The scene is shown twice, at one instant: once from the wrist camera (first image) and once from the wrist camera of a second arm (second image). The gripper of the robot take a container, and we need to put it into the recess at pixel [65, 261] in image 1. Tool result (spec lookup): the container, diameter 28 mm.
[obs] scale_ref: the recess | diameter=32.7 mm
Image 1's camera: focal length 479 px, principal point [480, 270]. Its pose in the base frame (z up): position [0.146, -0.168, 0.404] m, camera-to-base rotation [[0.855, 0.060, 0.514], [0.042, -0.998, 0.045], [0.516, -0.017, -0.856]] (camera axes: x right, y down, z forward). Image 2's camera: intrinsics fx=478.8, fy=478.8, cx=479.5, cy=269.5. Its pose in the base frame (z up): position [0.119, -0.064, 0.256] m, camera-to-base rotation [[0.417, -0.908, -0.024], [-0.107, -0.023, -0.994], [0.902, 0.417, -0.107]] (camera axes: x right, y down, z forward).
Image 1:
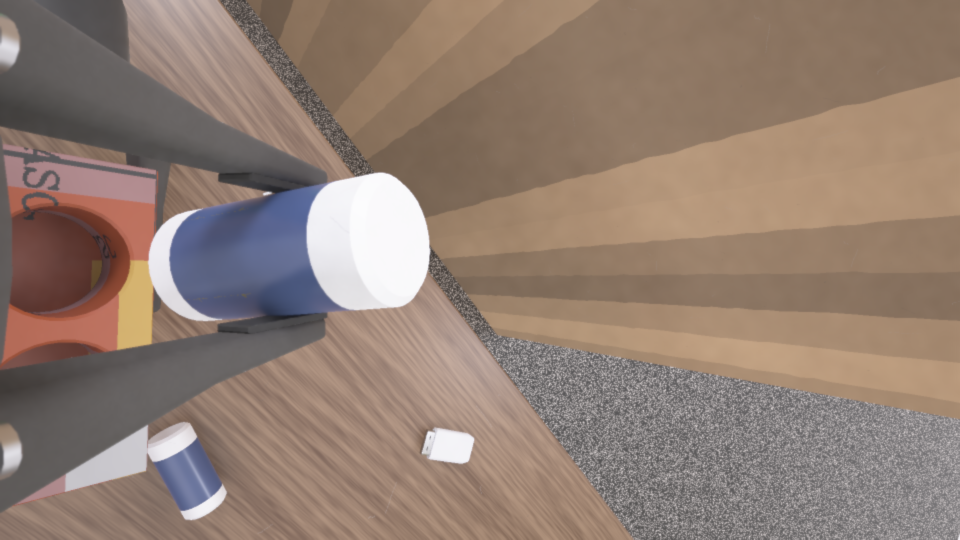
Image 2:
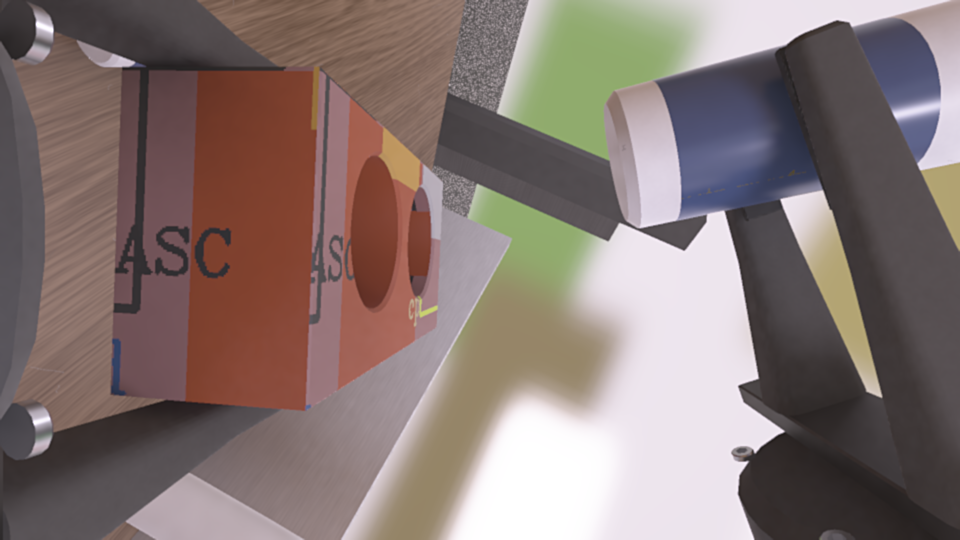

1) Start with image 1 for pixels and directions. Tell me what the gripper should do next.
Tilt the container's tail end 14° left and 6° down in the image, pivoting on its leading end. Move the container 0.0162 m left. Then push it straight in.
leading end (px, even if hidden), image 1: [199, 266]
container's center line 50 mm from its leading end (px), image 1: [359, 244]
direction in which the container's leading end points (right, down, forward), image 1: [-0.92, 0.09, 0.39]
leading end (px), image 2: [615, 163]
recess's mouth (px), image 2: [380, 233]
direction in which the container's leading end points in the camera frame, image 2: [-0.96, 0.19, 0.21]
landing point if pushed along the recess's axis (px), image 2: [384, 158]
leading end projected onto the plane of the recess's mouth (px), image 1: [130, 266]
